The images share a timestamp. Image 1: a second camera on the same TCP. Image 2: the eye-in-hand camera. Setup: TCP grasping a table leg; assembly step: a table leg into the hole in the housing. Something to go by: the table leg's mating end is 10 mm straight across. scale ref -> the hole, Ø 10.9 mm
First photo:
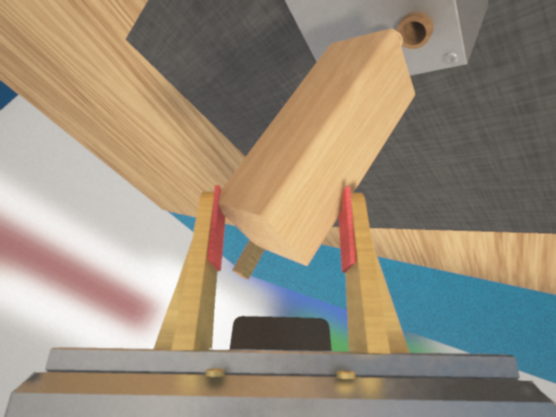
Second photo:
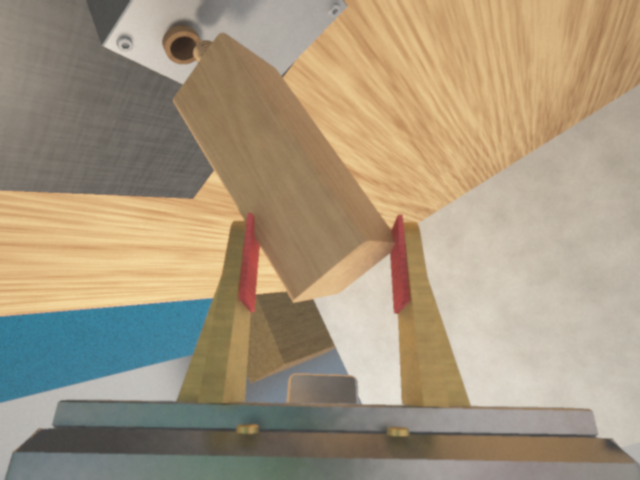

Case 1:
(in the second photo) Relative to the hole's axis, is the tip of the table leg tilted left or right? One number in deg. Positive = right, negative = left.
-6
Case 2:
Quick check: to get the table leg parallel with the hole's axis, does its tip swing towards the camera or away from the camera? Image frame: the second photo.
Towards
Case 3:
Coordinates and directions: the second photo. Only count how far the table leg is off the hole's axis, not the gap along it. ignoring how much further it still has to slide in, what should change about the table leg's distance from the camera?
make it farther
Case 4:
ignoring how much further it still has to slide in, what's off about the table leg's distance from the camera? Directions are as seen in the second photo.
it's too close
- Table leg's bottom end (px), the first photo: [392, 40]
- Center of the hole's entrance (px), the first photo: [413, 33]
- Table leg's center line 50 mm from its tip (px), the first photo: [337, 119]
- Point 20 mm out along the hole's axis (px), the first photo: [399, 62]
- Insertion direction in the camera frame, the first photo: [0.45, -0.81, 0.38]
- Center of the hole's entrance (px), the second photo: [184, 48]
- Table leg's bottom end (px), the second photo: [205, 51]
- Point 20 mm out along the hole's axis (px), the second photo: [200, 85]
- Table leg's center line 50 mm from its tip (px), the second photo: [263, 140]
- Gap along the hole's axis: 6.3 mm
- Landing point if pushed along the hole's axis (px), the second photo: [199, 40]
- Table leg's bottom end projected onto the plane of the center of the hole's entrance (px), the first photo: [396, 31]
